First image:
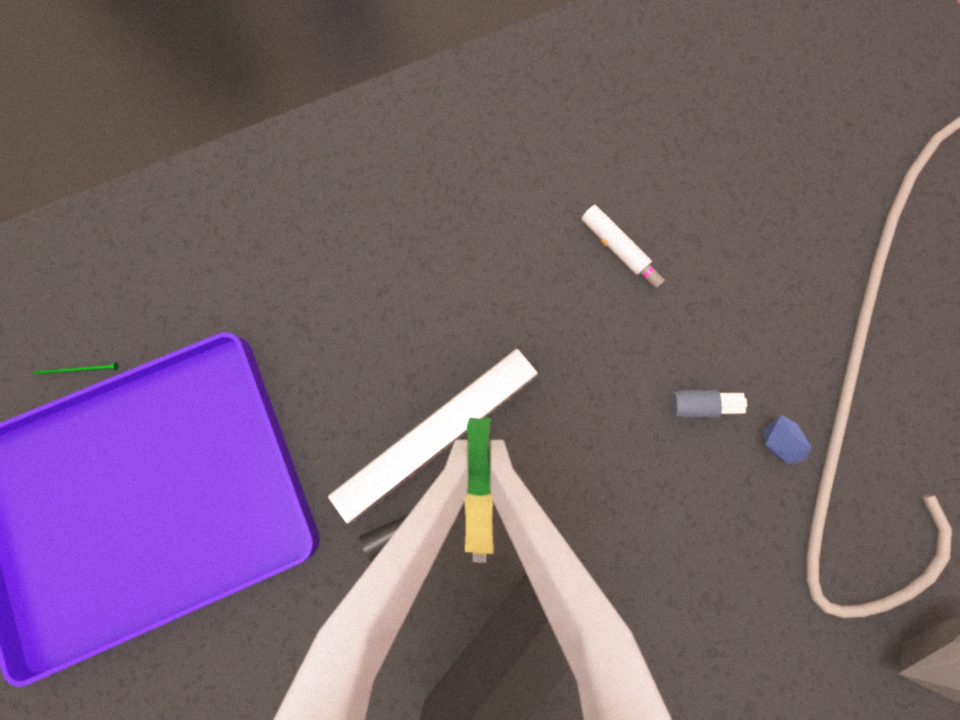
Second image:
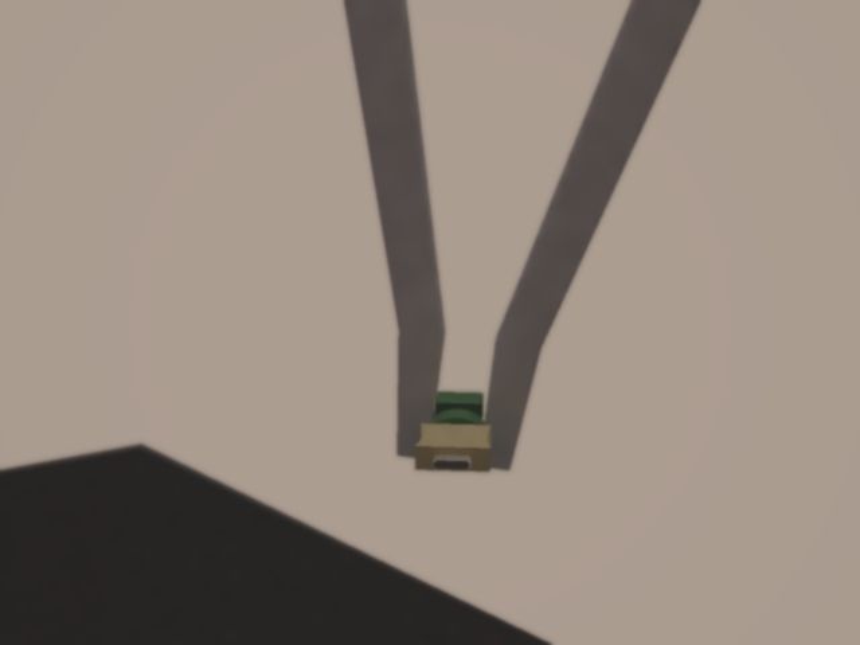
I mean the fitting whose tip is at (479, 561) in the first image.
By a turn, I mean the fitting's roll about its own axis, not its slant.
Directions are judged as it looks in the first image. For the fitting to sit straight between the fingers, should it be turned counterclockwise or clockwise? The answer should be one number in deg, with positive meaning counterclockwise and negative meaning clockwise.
6
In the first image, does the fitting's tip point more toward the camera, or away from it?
Away
